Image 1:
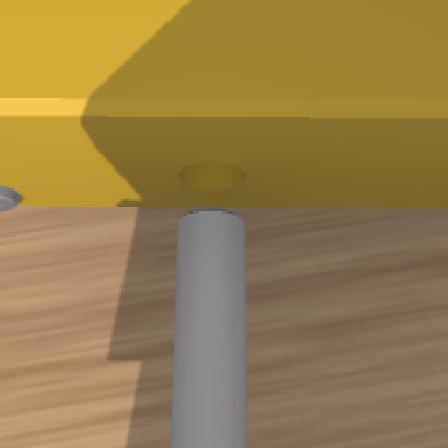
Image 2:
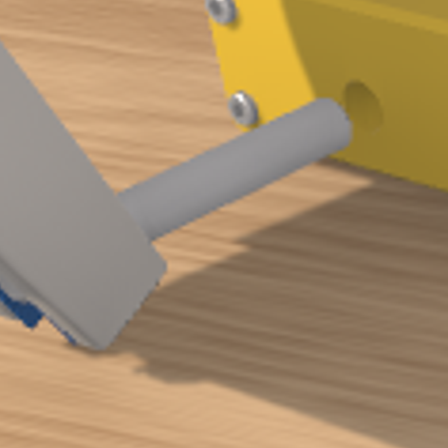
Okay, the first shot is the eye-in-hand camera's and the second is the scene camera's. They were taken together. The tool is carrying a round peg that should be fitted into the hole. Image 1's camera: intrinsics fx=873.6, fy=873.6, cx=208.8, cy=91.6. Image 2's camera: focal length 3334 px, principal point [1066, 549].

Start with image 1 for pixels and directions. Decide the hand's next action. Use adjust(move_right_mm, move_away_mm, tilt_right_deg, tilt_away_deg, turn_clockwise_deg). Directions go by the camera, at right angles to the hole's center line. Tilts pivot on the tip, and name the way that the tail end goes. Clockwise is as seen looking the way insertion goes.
adjust(0.0, -0.1, 0, 0, 0)
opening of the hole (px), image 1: [211, 176]
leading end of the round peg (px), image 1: [211, 217]
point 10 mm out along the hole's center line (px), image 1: [211, 260]
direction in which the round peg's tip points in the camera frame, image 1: [0.01, -0.87, 0.49]
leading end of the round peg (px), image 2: [336, 120]
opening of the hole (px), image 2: [363, 106]
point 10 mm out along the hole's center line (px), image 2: [308, 133]
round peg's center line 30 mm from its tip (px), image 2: [164, 203]
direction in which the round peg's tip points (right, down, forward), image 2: [0.61, -0.45, 0.66]
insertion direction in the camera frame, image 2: [0.60, -0.45, 0.66]
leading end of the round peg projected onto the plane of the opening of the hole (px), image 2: [363, 107]
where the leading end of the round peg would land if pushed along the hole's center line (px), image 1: [211, 176]
